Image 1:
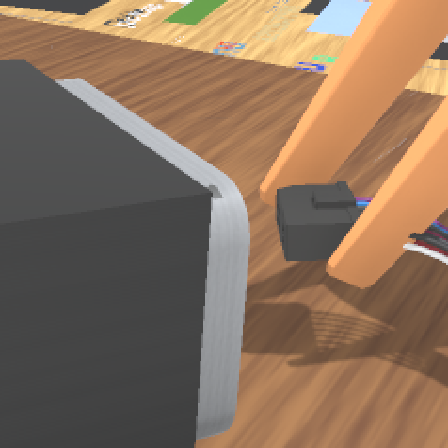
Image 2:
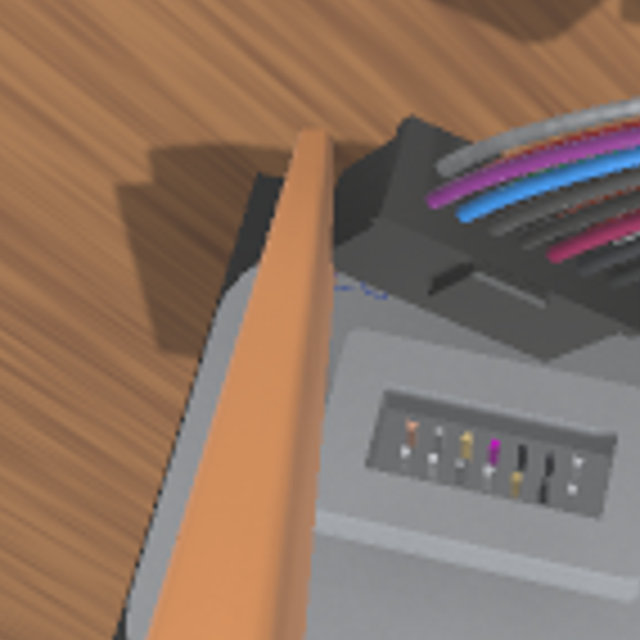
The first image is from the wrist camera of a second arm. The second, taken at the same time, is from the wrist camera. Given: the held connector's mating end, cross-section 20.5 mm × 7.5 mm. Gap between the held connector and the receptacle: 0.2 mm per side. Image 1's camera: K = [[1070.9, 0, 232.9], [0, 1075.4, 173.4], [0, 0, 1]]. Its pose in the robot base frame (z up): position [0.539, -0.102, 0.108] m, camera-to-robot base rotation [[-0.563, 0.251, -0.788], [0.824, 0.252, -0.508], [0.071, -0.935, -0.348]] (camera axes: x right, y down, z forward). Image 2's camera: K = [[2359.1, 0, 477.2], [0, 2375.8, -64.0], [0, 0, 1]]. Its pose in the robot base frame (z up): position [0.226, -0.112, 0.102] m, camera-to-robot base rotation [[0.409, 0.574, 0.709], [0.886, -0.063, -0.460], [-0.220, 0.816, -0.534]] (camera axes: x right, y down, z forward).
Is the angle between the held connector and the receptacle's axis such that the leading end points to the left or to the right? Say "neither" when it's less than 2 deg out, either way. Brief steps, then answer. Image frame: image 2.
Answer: Leading end at (442, 268)
10 mm back along its center line: (499, 239)
If it were straight, that would be at (440, 209)
The difference has a component of 58.8 px to the right
At about 13.57 px/mm, that's 58.8 / 13.57 = 4.3 mm
Its back end leans asin(4.3 / 10) = 25° that way, so its leading end points to the left
Answer: left
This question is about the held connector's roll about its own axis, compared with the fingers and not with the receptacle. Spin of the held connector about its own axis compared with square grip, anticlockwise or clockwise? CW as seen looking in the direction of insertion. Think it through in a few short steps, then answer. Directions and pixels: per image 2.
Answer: Across its leading end, its midline runs from (325, 216) to (555, 318)
Square in the fingers, that would run from (319, 254) to (559, 281)
So it's rolled about 17° clockwise
Answer: clockwise
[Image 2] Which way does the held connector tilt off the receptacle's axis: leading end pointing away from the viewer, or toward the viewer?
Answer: away
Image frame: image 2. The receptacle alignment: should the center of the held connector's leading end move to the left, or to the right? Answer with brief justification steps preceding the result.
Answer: Leading end at (442, 268), receptacle at (491, 450)
Gap along the axis ≈ 29.9 mm
Pushed straight in, it lands at (445, 416)
Its miss has a component of 46.0 px to the left
Scale that way ≈ 11.43 px/mm
Offset = 46.0 / 11.43 = 4.0 mm
Answer: right
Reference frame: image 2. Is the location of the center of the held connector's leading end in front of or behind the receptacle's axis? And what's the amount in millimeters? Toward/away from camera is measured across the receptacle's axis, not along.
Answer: behind, 3.1 mm
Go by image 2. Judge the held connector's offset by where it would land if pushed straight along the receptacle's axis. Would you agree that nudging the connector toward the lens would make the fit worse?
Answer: No
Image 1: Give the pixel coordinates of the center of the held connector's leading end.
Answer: (280, 222)
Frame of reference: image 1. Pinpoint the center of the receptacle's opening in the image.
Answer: (156, 244)
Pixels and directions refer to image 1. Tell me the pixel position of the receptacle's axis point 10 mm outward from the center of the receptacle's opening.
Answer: (204, 236)
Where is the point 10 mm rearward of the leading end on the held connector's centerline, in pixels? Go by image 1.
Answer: (330, 220)
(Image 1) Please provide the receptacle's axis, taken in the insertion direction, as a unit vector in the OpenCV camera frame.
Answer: [-0.86, 0.12, -0.50]
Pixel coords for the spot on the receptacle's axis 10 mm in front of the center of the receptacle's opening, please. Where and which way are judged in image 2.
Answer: (492, 406)
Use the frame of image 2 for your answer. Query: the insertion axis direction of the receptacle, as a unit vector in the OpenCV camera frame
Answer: [0.00, 0.55, 0.84]
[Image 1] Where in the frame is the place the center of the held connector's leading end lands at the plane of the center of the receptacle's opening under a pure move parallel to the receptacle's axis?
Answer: (144, 245)
